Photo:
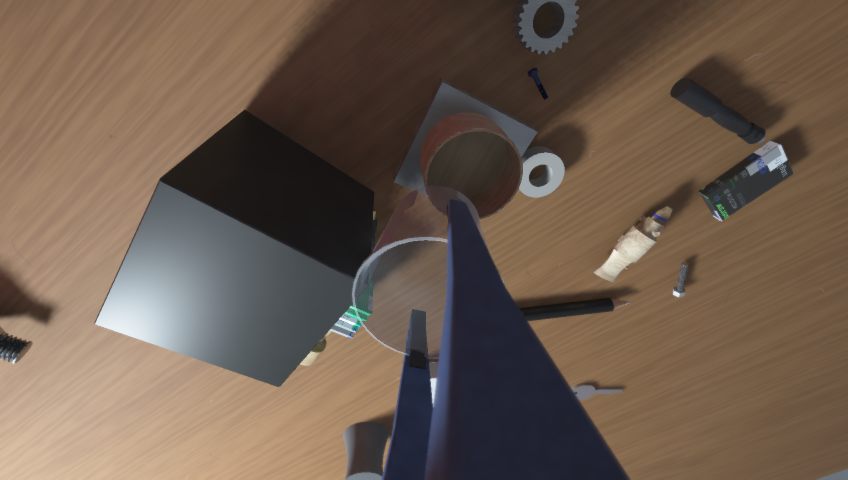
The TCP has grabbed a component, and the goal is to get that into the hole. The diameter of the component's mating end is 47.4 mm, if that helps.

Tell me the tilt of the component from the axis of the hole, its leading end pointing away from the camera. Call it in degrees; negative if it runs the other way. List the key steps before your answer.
Leading end at [435, 226]
50 mm back along its center line: [430, 281]
If it were straight, that would be at [448, 287]
The difference has a component of 9.4 px closer to the camera
At about 1.81 px/mm, that's 9.4 / 1.81 = 5.2 mm
Its rear end leans asin(5.2 / 50) = 6° that way, so its leading end points farther from the camera
Answer: 6

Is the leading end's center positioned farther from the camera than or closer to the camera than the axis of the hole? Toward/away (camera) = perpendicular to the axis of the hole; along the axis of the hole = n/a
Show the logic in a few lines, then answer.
Leading end at [435, 226], hole at [474, 178]
Gap along the axis ≈ 8.8 mm
Pushed straight in, it lands at [433, 218]
Its miss has a component of 25.3 px farther from the camera
Scale that way ≈ 1.62 px/mm
Offset = 25.3 / 1.62 = 15.6 mm
Answer: Farther

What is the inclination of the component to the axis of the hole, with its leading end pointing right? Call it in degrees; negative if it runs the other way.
7
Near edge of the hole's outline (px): [461, 134]
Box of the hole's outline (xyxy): [427, 131, 520, 218]
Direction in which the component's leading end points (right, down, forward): [0.07, -0.50, 0.86]
